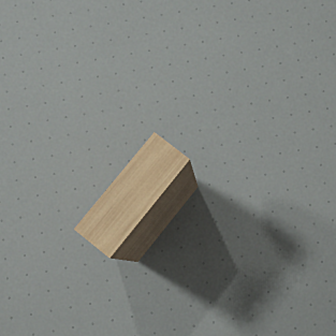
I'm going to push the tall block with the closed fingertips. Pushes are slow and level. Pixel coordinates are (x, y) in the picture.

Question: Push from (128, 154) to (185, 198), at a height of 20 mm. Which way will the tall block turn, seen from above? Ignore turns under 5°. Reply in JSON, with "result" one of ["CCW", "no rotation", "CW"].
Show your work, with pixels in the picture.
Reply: In the picture, it goes mostly right.
The center of mass is at (145, 204). Projected to the push's height, it's at (149, 208).
The push's line passes above the center of mass.
Pushing right, above the center of mass, turns it clockwise.
Answer: {"result": "CW"}
